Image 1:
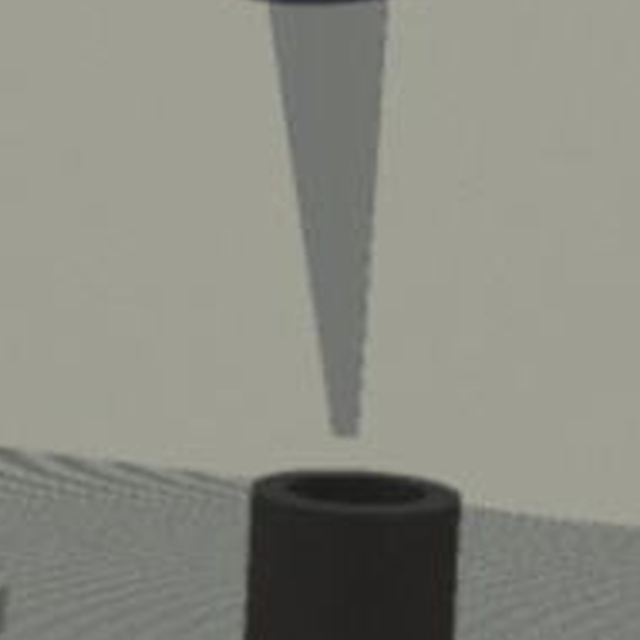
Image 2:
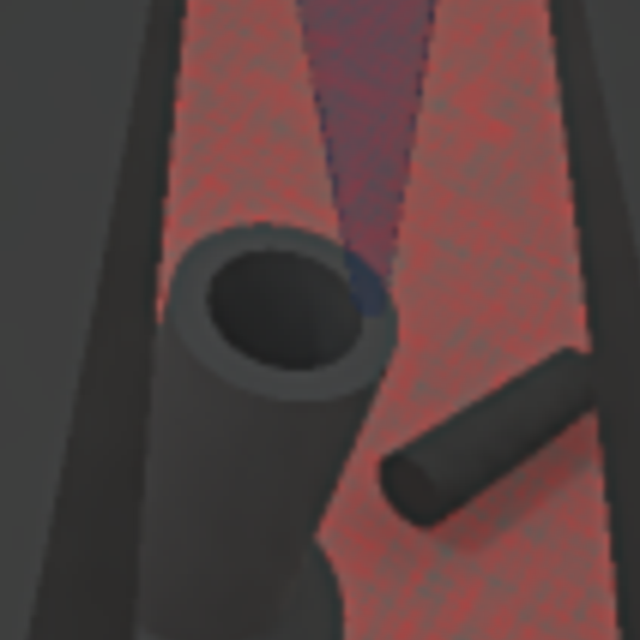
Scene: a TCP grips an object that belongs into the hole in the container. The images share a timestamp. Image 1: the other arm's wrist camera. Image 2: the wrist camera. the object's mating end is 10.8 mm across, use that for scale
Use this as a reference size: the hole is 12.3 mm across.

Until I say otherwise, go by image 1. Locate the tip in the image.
(345, 435)
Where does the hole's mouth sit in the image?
(356, 490)
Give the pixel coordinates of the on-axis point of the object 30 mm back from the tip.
(331, 82)
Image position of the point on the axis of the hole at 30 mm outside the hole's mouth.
(372, 141)
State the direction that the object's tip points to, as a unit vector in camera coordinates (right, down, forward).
[0.04, 0.96, -0.26]
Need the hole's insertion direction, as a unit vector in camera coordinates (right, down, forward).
[-0.05, 1.00, -0.03]
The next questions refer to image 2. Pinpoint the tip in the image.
(370, 306)
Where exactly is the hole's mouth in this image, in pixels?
(285, 308)
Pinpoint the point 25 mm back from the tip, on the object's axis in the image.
(367, 56)
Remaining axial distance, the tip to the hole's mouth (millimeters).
5.8 mm
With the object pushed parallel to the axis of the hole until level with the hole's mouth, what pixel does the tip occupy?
(352, 353)
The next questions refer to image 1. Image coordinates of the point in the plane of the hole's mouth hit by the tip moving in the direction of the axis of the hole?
(342, 505)
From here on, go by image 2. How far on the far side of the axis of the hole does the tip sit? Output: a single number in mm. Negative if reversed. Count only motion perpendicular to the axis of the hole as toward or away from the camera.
-2.1
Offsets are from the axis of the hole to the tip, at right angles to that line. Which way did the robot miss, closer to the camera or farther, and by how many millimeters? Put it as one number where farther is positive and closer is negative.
-2.1 mm
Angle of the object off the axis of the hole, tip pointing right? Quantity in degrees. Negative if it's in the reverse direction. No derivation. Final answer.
14
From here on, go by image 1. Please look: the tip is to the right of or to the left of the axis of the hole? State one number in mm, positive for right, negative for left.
-1.1
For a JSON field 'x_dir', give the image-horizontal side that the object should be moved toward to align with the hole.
right
